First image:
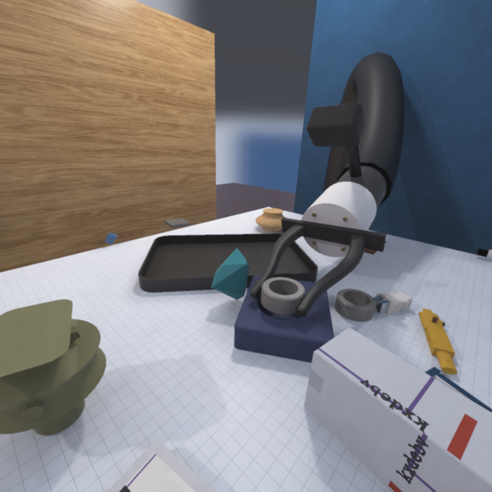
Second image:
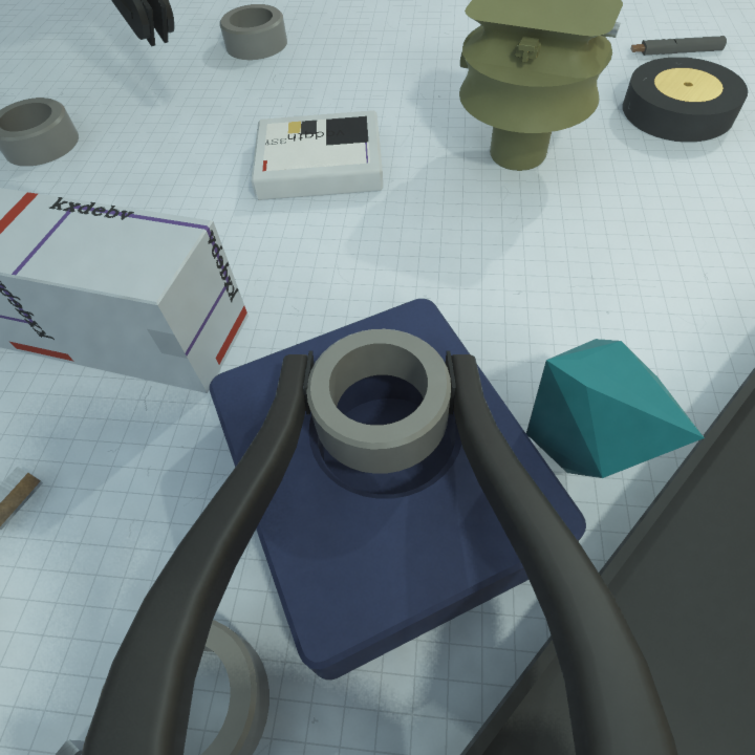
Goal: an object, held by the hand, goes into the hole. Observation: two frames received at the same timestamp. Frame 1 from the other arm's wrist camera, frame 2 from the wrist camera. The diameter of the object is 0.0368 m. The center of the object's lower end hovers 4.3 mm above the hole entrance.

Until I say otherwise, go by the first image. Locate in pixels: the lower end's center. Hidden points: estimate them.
(281, 301)
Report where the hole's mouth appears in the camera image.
(281, 304)
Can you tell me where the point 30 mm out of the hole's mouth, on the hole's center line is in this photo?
(284, 274)
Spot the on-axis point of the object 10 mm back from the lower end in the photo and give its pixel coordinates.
(282, 291)
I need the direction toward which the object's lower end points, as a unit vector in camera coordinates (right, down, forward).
[-0.03, 0.92, 0.39]
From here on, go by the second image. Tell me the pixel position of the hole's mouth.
(385, 425)
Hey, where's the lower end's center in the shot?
(381, 412)
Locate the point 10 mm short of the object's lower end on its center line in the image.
(379, 392)
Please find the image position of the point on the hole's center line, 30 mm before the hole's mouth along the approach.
(380, 362)
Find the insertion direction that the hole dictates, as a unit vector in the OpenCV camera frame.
[0.05, 0.56, 0.83]
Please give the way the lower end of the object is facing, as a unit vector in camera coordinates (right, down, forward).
[0.05, 0.56, 0.83]
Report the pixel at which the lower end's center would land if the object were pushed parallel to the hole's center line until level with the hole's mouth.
(381, 420)
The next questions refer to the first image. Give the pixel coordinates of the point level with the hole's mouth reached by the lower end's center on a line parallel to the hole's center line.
(281, 305)
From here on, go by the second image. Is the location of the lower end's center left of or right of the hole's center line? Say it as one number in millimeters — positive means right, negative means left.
-1.0
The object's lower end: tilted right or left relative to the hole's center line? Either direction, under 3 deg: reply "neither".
neither
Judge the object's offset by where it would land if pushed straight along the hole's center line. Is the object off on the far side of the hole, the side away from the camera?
Yes
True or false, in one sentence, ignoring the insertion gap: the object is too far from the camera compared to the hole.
True, it is too far from the camera.
